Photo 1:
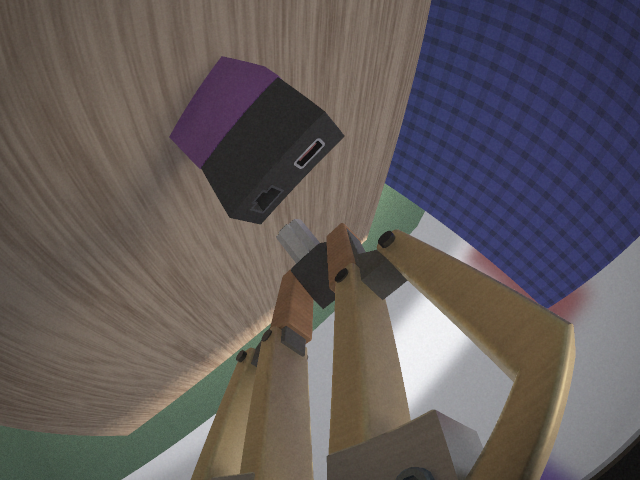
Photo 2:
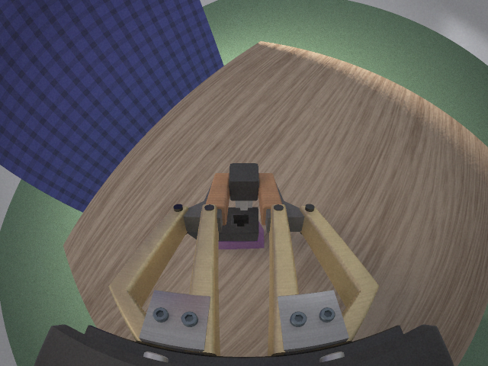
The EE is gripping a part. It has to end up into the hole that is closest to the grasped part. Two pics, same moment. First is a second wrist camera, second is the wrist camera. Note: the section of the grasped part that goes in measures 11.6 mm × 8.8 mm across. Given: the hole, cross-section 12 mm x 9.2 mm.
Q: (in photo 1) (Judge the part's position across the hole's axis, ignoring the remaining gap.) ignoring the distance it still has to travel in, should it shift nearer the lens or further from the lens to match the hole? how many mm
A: nearer the lens, 8.5 mm

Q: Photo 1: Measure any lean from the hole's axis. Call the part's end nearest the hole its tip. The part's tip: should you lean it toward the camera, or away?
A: away

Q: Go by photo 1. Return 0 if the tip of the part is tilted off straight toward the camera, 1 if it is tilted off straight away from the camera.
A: 0

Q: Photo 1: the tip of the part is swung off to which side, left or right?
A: left

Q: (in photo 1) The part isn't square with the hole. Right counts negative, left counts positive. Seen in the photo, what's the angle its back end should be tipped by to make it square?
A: 2°
